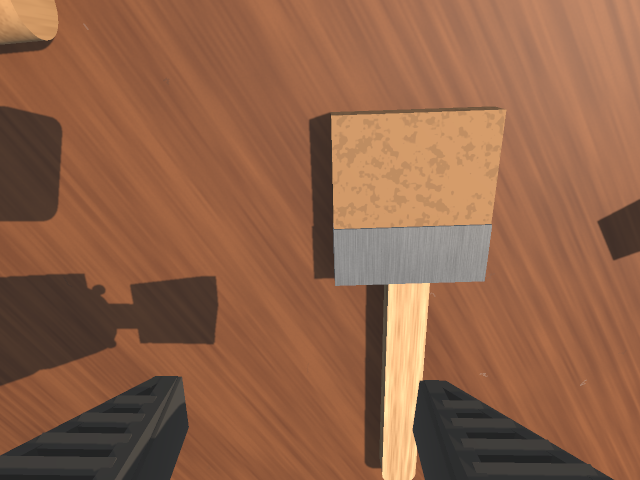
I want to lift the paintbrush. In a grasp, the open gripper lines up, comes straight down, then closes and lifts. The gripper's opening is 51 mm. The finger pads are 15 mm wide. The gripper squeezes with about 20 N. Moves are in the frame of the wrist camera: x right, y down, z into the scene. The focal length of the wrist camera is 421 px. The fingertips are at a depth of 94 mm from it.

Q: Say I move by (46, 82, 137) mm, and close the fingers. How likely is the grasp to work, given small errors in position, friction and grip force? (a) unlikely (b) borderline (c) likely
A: c
